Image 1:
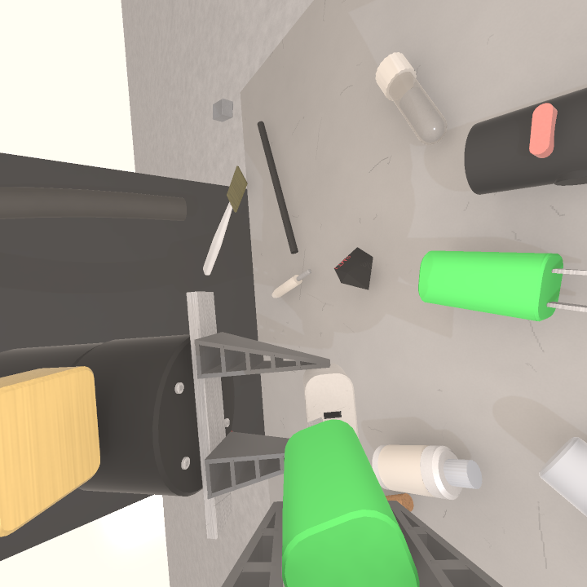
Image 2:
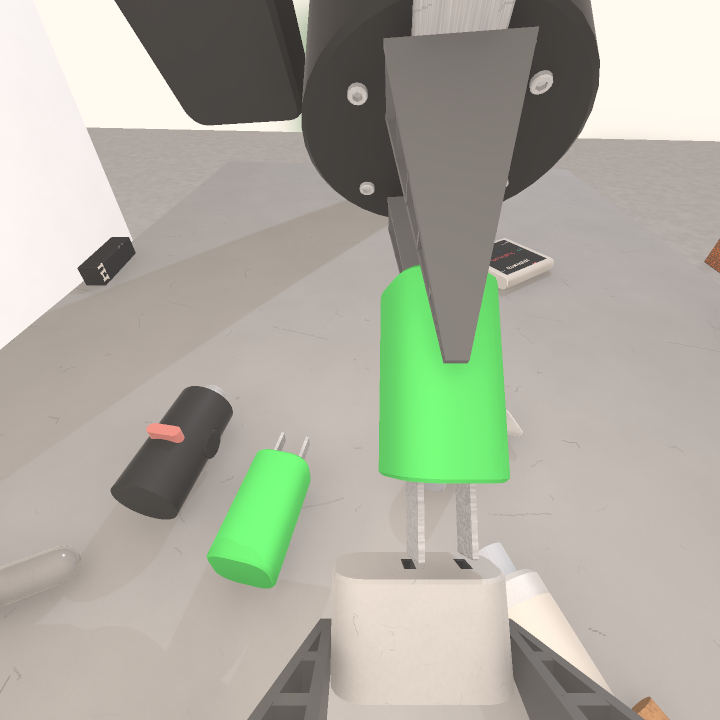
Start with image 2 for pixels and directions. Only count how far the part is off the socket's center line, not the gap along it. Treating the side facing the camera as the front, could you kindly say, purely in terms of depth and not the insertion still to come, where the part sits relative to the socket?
In front of it
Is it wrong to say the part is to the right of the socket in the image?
No
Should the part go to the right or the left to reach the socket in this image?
The left
